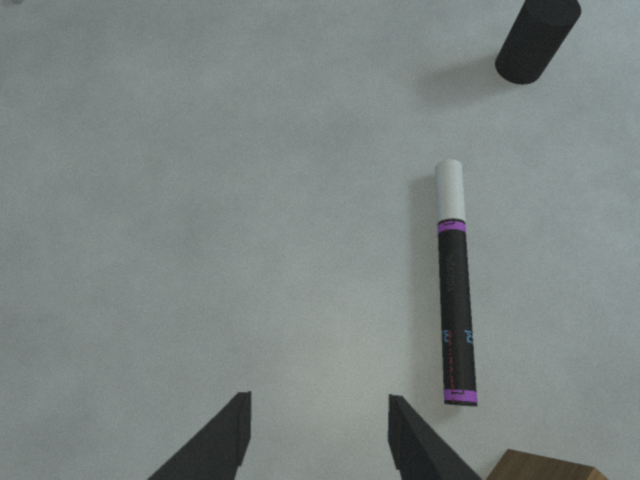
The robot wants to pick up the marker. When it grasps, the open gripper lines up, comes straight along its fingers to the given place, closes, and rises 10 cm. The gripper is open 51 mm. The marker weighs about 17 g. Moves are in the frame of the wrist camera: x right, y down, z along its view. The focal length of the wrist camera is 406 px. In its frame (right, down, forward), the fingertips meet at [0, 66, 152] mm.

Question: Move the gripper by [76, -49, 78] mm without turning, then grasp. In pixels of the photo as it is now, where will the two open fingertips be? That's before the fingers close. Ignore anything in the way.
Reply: [409, 268] and [499, 270]

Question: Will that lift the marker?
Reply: Yes

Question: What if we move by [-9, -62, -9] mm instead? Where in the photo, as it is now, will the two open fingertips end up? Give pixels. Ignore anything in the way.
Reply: [220, 249] and [365, 252]

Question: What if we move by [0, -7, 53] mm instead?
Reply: [269, 356] and [370, 358]

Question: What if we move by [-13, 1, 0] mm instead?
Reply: [216, 415] and [352, 418]
